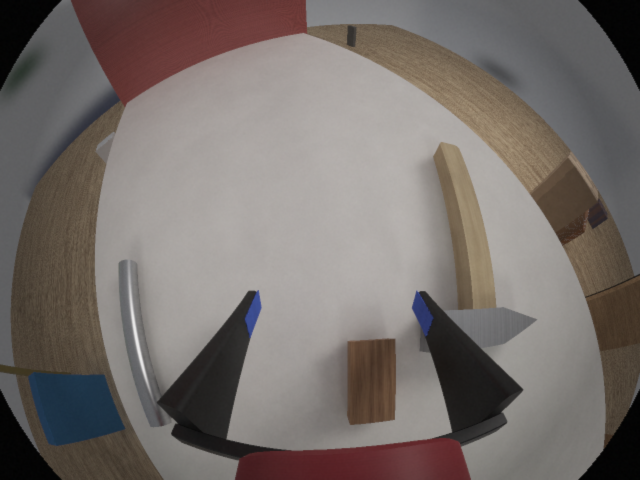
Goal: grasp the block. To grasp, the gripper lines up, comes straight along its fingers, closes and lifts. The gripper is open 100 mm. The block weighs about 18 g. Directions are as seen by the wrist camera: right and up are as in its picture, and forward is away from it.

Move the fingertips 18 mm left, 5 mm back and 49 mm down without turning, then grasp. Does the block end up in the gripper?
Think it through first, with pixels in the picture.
Open fingertips: (239, 364) and (384, 369)
Their height above the table: 8 mm
Way in: a finger hits the block at (388, 396).
Answer: No.

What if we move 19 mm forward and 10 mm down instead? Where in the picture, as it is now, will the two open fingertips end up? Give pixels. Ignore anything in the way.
(267, 304) and (402, 305)
